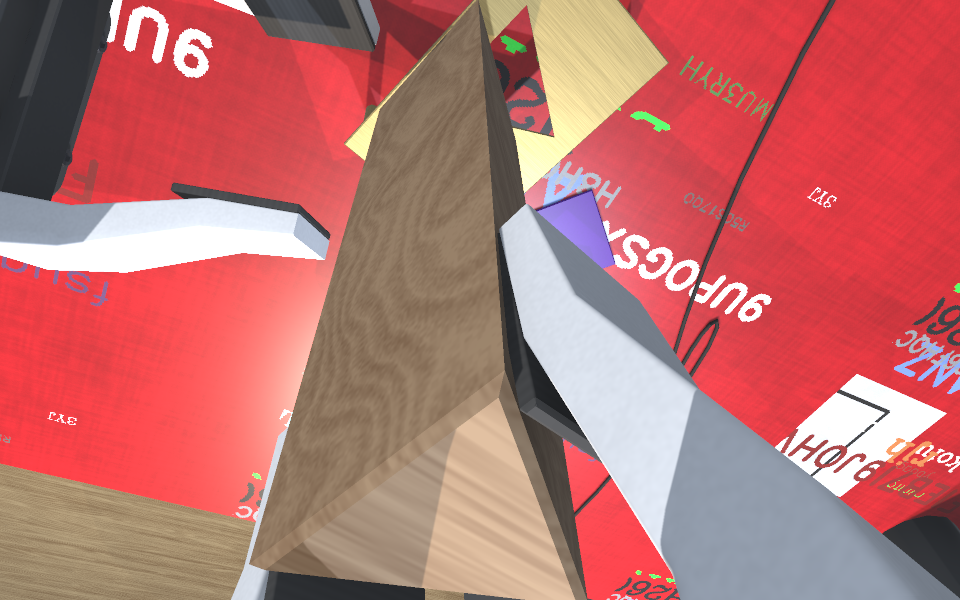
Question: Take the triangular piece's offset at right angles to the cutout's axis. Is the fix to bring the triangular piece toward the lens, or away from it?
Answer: Away from the lens, 9.5 mm.
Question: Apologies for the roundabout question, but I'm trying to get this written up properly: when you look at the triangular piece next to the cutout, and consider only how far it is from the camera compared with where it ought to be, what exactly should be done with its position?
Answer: Move it farther from the camera
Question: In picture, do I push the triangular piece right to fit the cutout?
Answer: Yes
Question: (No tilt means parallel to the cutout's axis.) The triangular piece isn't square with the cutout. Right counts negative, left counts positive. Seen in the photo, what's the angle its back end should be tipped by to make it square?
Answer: -3°
